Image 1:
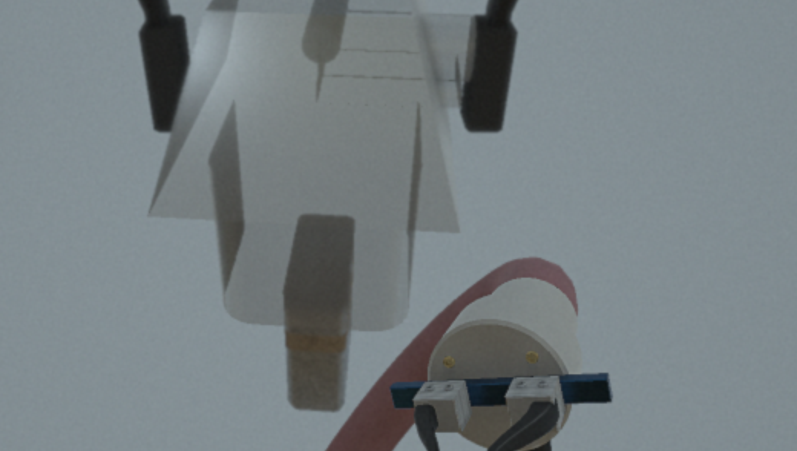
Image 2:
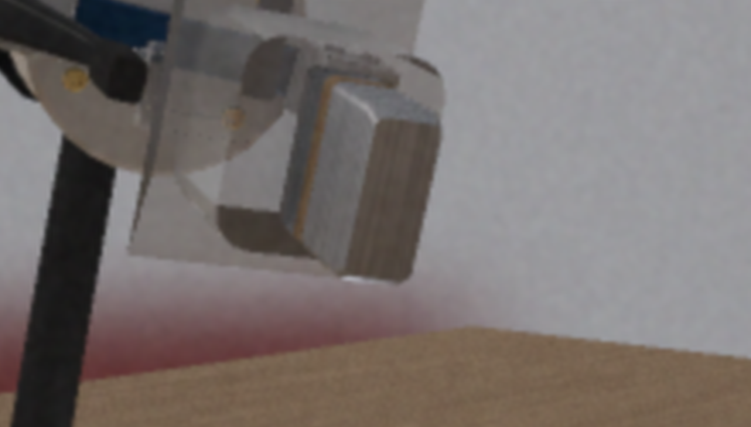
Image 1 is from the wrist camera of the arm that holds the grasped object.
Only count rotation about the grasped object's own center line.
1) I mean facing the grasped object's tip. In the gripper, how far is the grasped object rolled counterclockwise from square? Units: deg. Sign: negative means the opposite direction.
+5
